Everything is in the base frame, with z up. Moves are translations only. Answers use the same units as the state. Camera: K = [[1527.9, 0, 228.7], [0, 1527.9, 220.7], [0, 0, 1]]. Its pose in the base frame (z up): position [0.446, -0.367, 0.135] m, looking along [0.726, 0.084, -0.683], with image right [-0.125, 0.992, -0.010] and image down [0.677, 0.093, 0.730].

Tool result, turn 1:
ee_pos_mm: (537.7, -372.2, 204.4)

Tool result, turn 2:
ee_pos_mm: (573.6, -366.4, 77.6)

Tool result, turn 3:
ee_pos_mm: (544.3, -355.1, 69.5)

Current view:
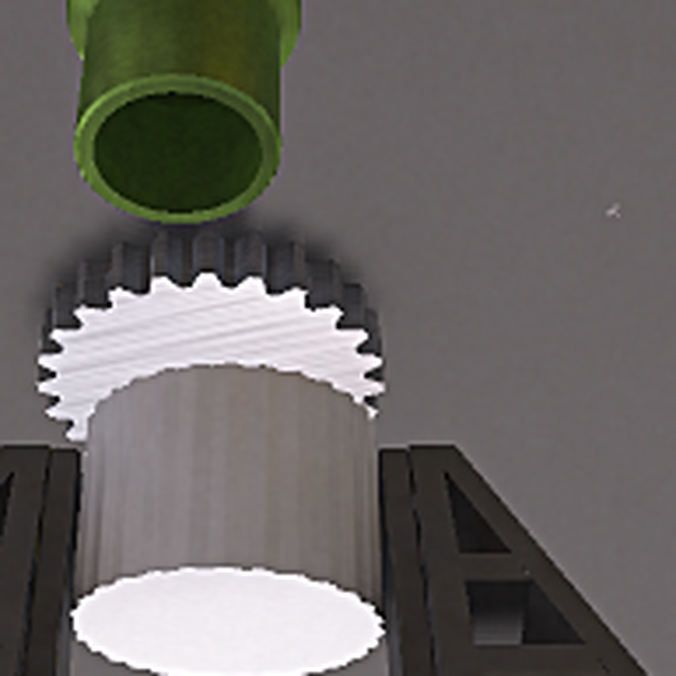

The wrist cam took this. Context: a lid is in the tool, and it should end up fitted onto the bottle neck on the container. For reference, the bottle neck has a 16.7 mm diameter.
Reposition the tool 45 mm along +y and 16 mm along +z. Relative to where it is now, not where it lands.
(0.0, 45.0, 16.0)

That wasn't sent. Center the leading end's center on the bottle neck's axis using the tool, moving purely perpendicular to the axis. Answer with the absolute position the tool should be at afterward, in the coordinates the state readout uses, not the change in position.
(532.1, -361.2, 69.5)
